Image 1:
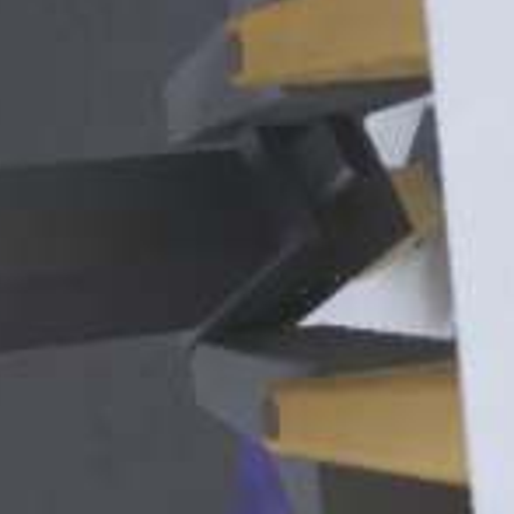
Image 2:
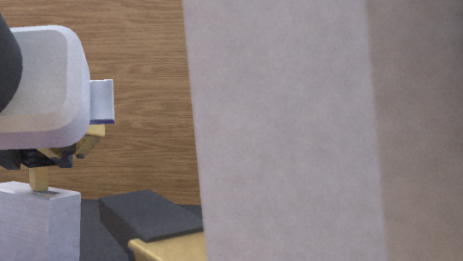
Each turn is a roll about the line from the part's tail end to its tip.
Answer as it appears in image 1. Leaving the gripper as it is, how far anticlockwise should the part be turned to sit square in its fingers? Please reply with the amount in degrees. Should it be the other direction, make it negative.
-26.3
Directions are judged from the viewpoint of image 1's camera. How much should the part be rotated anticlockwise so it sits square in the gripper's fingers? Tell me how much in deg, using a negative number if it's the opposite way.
-26.3
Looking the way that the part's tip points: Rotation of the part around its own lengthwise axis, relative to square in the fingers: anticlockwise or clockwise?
anticlockwise
